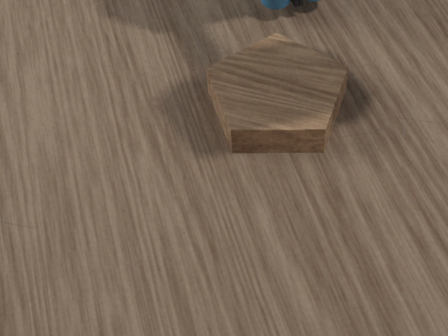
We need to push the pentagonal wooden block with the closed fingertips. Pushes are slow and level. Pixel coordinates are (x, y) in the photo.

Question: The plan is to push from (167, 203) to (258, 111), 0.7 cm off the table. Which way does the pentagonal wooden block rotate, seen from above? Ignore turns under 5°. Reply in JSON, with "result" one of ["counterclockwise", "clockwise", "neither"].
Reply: {"result": "neither"}
